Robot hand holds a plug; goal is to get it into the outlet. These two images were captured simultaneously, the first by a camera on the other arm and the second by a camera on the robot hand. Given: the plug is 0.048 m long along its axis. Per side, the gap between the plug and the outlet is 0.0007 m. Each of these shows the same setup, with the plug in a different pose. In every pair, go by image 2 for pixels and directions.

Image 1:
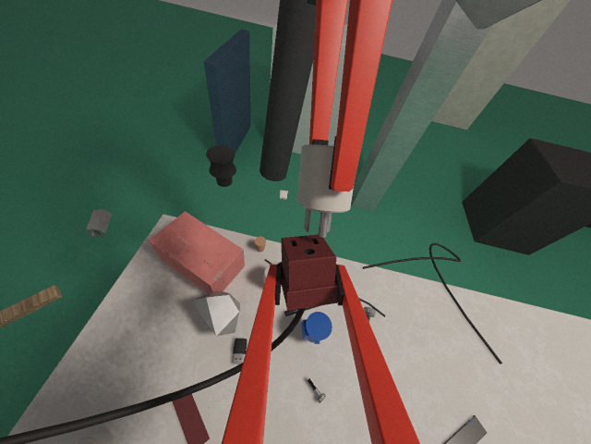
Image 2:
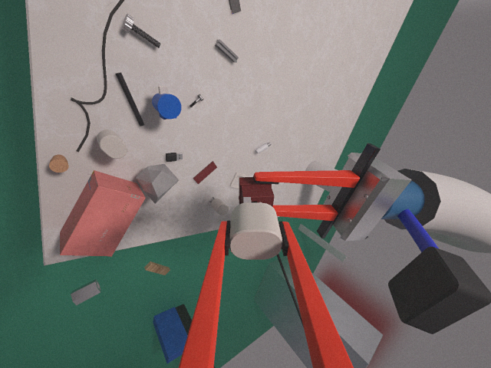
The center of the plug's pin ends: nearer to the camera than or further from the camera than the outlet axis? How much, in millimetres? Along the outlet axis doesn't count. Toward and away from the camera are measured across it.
Nearer, 9.8 mm
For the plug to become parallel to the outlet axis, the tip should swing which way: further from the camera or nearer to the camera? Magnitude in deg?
Nearer, 7°
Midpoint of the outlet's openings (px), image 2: (258,207)

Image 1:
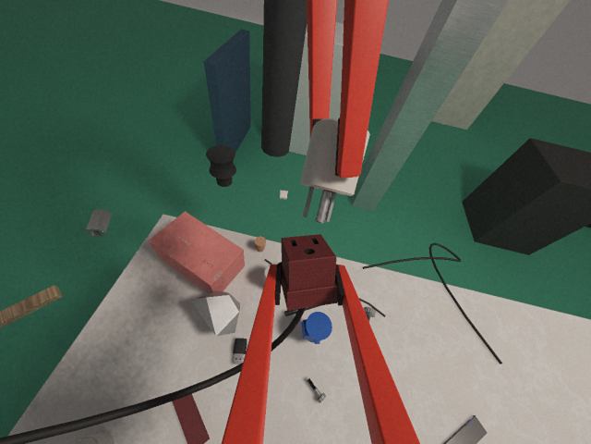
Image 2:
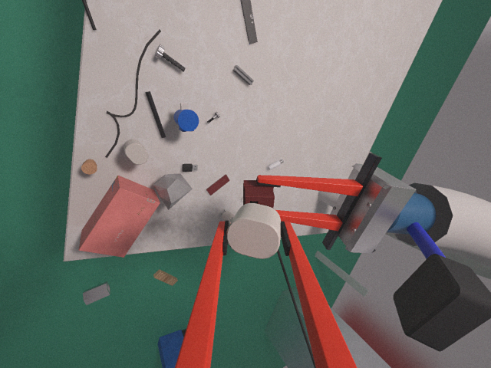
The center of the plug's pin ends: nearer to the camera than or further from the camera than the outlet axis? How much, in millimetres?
Nearer, 5.8 mm
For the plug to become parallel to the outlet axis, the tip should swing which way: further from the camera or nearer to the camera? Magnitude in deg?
Nearer, 18°
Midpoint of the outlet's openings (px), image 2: (259,207)
